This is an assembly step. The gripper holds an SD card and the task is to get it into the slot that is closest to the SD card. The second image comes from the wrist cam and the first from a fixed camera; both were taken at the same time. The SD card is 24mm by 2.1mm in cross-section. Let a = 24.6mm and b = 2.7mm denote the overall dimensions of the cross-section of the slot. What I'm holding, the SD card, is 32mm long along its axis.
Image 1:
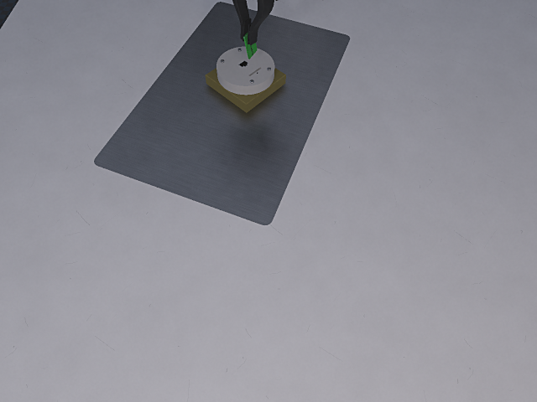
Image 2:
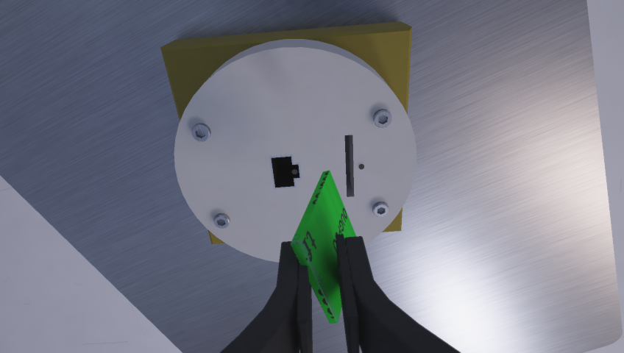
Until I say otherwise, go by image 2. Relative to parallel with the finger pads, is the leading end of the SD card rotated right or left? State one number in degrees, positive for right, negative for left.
+15.1
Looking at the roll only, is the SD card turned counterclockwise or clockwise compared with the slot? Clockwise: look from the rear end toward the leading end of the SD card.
counterclockwise
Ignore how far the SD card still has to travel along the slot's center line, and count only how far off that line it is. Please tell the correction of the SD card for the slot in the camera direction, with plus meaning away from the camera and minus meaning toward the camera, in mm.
+1.8 mm
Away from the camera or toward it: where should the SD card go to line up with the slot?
Away from it
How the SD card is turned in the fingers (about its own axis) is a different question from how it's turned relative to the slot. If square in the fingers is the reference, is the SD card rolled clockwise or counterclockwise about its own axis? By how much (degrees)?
17.5 degrees counterclockwise
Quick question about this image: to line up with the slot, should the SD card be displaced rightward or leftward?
It should be displaced rightward.
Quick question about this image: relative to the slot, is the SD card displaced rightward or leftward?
It's displaced leftward.
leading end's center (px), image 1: [252, 54]
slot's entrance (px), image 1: [255, 71]
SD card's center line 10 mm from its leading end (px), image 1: [251, 47]
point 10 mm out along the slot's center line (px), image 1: [255, 66]
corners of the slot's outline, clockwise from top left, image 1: [248, 75], [260, 67], [261, 68], [249, 76]
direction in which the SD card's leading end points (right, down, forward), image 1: [0.16, 0.64, 0.75]
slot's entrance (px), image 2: [349, 167]
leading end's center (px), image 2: [340, 205]
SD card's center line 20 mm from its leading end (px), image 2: [326, 250]
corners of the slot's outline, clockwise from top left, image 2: [344, 135], [352, 134], [354, 196], [346, 197]
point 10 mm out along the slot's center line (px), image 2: [353, 181]
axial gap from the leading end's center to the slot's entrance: 25.6 mm
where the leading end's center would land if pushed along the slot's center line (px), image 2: [334, 165]
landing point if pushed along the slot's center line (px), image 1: [252, 69]
